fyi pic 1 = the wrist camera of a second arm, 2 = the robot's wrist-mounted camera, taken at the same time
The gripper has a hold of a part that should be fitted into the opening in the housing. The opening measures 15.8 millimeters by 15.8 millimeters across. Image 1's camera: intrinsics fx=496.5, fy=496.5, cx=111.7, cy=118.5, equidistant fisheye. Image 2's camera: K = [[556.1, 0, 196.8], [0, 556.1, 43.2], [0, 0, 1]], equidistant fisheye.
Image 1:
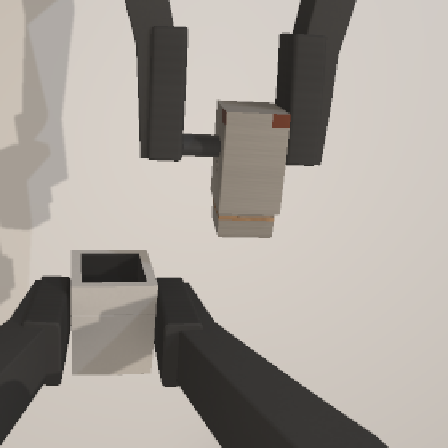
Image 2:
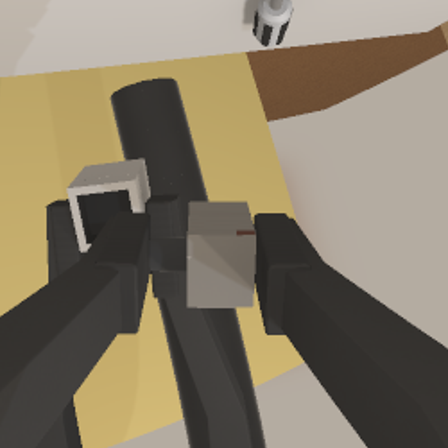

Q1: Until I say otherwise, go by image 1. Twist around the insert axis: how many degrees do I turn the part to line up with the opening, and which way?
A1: 9°, counterclockwise

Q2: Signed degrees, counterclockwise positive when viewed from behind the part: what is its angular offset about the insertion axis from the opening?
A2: -9

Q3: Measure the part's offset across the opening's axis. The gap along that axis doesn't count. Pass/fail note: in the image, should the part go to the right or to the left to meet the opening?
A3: To the left

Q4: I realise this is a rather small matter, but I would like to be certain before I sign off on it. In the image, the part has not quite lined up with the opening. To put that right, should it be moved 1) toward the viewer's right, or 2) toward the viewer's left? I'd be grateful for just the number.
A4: 2

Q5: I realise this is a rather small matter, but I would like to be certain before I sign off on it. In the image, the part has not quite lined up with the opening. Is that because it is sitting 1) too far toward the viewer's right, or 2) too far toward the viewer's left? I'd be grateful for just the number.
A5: 1
